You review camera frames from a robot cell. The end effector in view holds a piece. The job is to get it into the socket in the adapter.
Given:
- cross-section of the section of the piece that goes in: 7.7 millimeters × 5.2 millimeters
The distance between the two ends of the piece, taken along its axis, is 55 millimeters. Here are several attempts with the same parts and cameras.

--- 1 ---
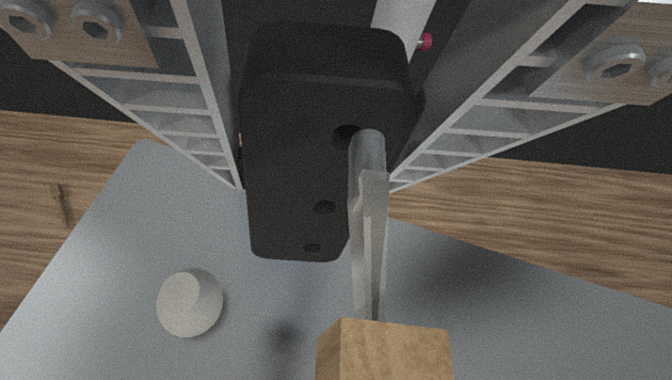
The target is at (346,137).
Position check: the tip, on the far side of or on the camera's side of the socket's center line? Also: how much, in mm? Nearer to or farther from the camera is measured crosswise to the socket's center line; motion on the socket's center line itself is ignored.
Camera's side, 12 mm
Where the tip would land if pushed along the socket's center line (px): (361,97)
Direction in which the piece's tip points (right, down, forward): [0.11, -0.83, 0.55]

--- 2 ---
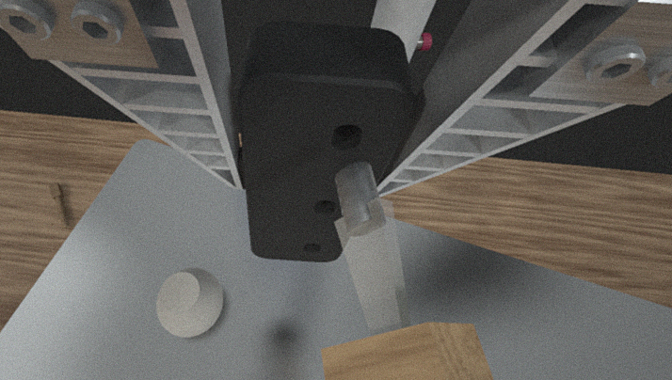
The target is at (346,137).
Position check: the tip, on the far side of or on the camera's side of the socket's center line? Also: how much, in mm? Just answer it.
Camera's side, 1 mm
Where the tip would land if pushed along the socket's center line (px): (349,134)
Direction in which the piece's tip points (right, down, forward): [-0.10, -0.81, 0.57]

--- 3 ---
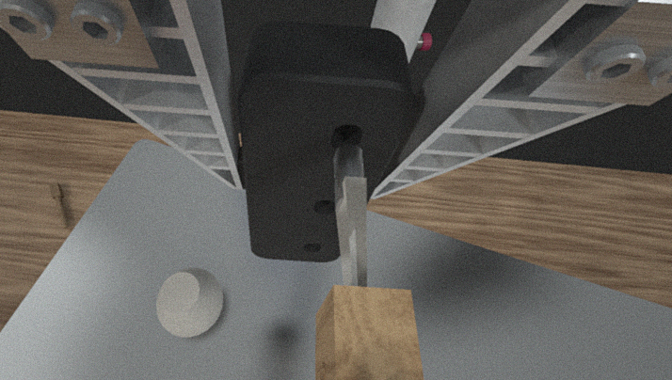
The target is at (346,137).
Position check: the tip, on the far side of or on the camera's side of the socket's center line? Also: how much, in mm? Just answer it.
0 mm
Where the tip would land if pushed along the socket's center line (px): (346,137)
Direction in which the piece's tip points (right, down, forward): [0.05, -0.82, 0.58]

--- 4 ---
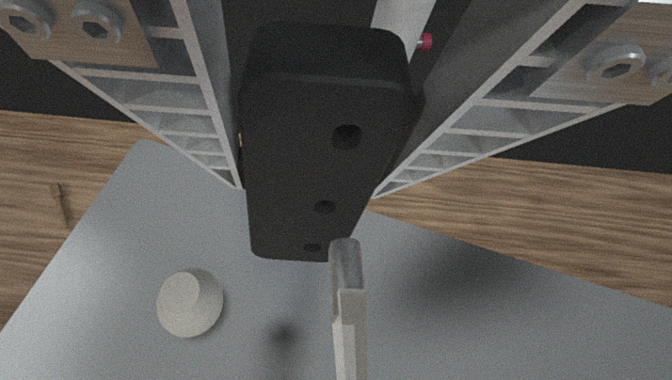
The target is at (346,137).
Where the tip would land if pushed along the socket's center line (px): (339,137)
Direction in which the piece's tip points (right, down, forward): [0.04, -0.80, 0.60]

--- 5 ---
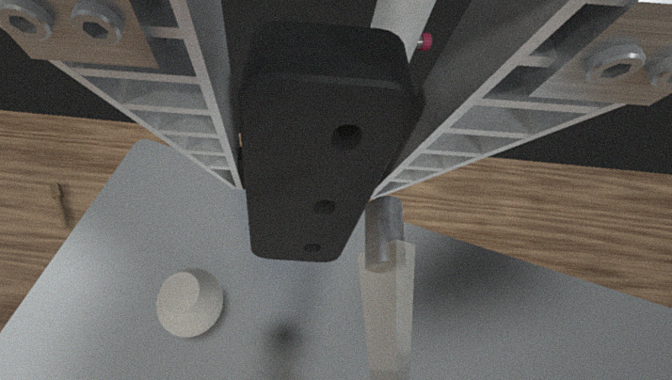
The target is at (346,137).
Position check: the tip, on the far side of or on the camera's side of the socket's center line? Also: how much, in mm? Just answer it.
Far side, 1 mm
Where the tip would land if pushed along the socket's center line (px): (375,139)
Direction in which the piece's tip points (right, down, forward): [0.11, -0.84, 0.54]

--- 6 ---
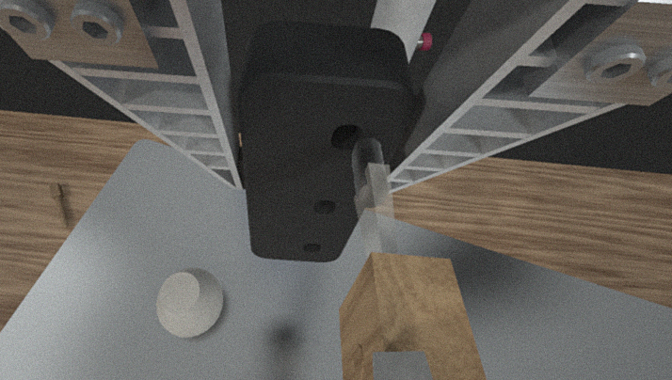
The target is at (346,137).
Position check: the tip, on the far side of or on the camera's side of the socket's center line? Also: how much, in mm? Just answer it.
Far side, 1 mm
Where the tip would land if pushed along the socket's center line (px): (364,138)
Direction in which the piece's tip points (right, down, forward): [0.04, -0.72, 0.69]

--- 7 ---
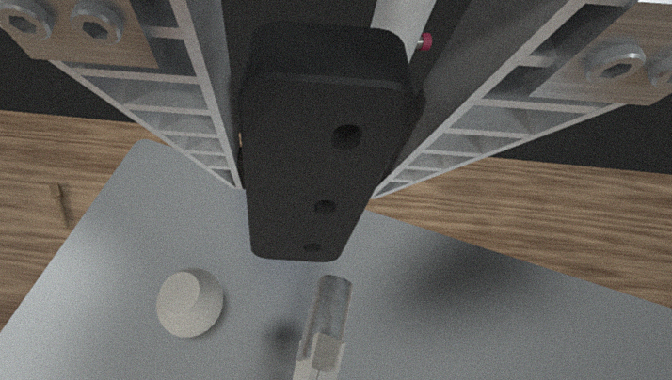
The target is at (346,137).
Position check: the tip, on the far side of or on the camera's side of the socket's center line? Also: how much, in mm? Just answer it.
Camera's side, 2 mm
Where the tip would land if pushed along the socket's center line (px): (330,133)
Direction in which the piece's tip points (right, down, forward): [0.30, -0.76, 0.58]
